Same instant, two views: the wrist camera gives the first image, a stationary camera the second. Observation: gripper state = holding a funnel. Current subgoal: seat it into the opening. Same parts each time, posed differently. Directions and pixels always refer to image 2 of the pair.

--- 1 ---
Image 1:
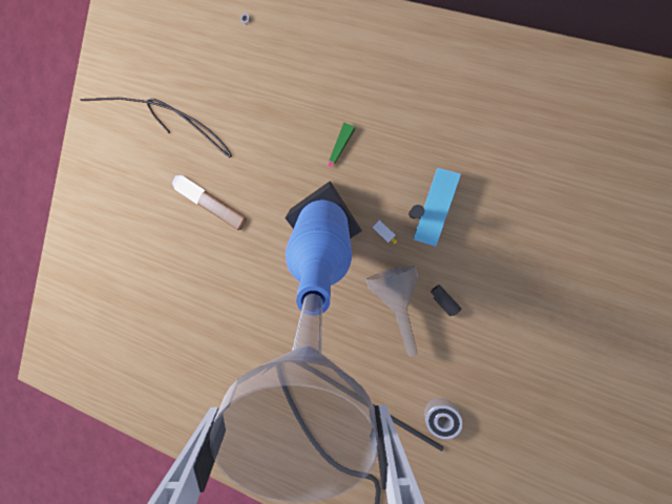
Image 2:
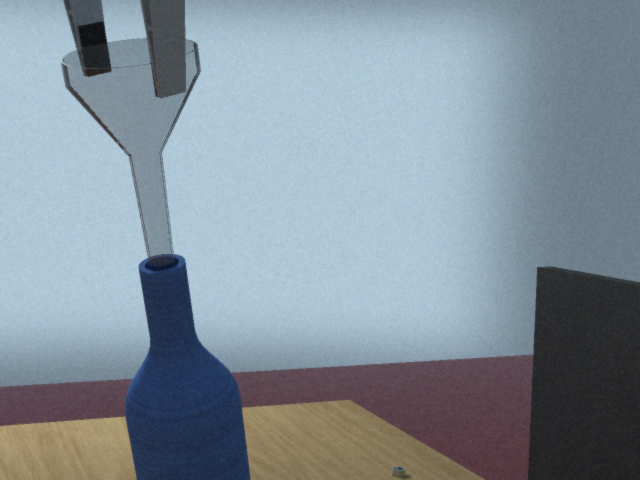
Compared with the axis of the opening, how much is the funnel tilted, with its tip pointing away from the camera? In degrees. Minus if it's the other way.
0
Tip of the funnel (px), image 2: (161, 261)
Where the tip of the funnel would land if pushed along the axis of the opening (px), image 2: (161, 263)

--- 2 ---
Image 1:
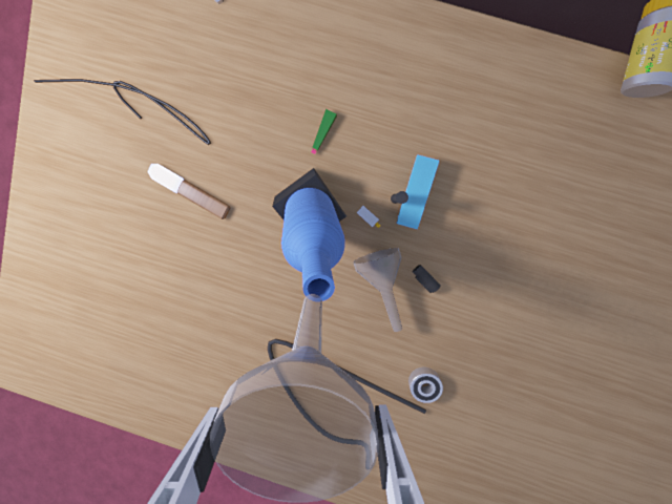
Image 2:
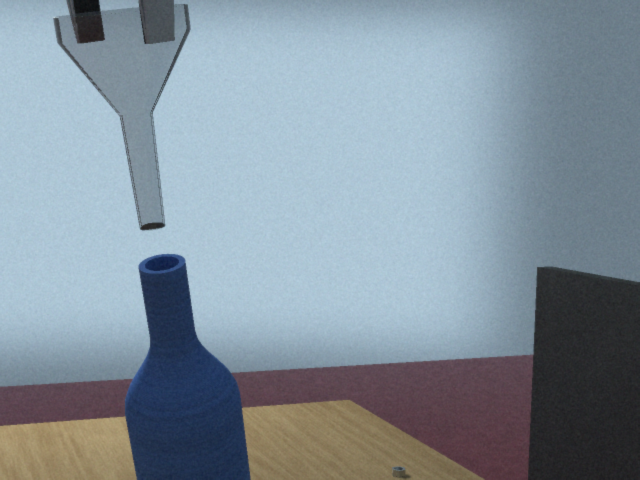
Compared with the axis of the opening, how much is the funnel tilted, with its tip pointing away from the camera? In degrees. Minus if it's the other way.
-7
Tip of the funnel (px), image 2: (152, 227)
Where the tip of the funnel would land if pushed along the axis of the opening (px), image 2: (157, 260)

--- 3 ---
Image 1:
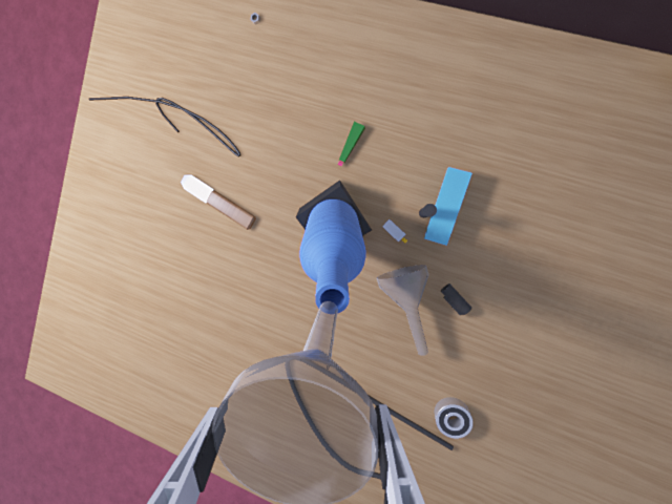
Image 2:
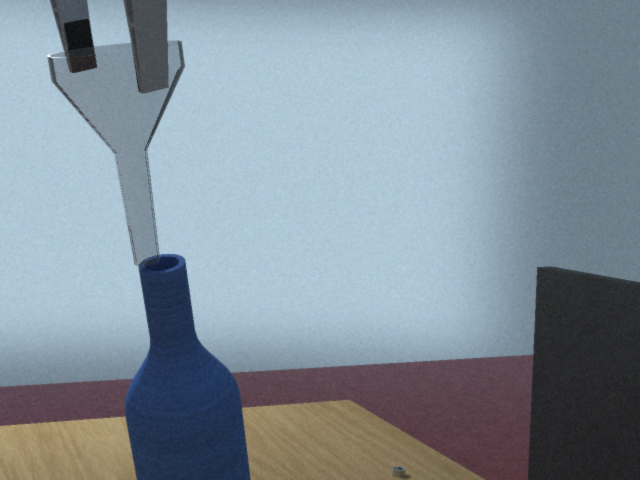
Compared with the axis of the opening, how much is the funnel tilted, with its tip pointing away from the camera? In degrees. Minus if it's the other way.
-7
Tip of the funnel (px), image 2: (147, 262)
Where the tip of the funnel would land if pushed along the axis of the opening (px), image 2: (148, 266)
